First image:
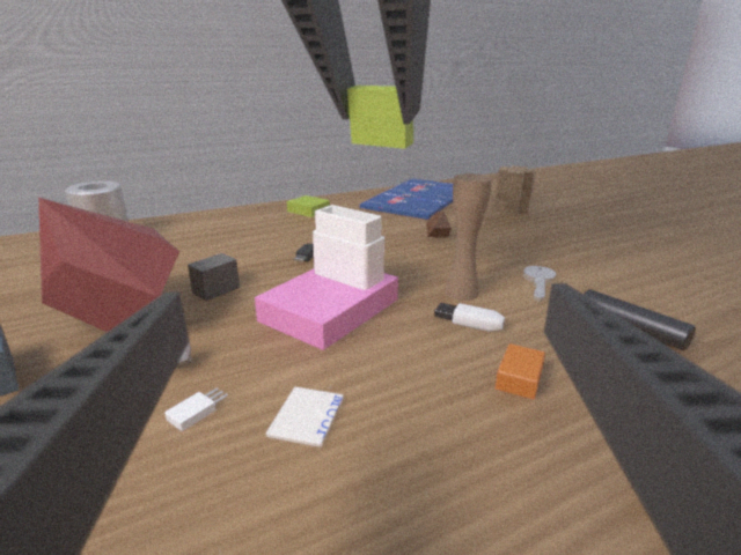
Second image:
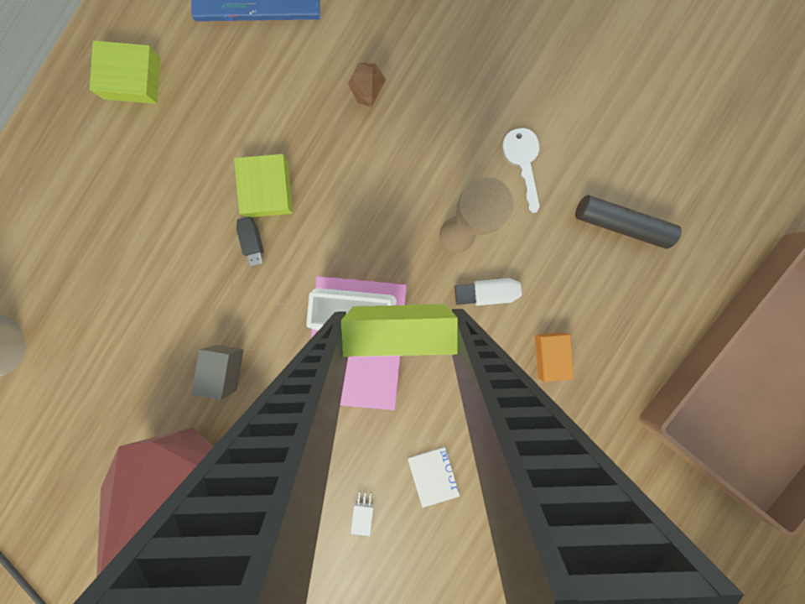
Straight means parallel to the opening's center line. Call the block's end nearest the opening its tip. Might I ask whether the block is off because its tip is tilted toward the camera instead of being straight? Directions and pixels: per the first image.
No

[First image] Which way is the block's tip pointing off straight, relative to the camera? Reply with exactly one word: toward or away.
away

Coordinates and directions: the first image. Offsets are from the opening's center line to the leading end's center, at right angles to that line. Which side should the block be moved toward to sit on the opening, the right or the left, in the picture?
left

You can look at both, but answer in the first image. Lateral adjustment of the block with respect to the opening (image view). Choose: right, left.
Left

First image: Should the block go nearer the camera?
No

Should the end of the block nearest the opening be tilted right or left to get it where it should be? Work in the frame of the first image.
left
